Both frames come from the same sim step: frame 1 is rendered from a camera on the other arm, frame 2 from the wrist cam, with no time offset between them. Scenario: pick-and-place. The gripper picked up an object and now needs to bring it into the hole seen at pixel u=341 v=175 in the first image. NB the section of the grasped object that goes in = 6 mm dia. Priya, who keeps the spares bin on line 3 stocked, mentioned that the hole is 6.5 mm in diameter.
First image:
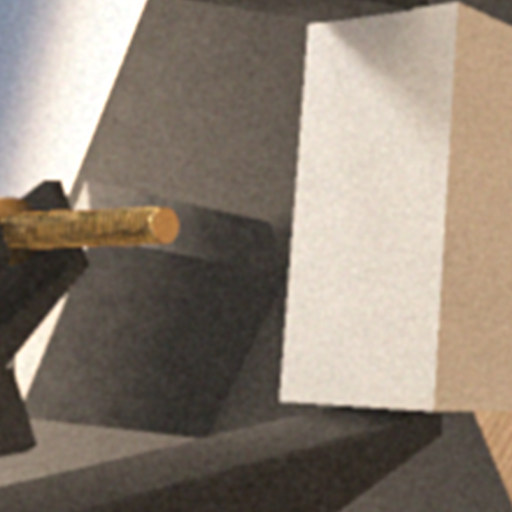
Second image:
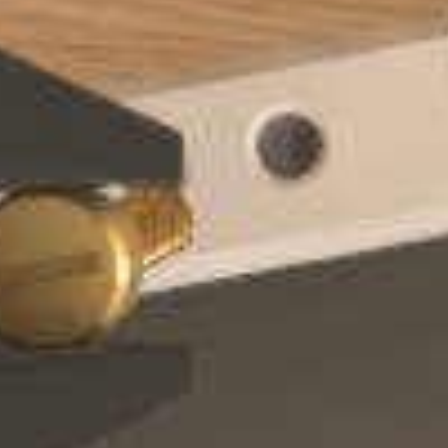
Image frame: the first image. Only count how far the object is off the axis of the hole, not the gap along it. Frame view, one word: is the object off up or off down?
down
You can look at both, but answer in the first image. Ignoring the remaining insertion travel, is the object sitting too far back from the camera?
No.
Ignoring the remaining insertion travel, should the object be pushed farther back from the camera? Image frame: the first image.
Yes.
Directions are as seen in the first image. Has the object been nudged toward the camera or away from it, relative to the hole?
Toward it
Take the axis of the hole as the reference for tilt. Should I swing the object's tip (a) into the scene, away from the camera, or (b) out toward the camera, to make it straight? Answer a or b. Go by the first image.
b
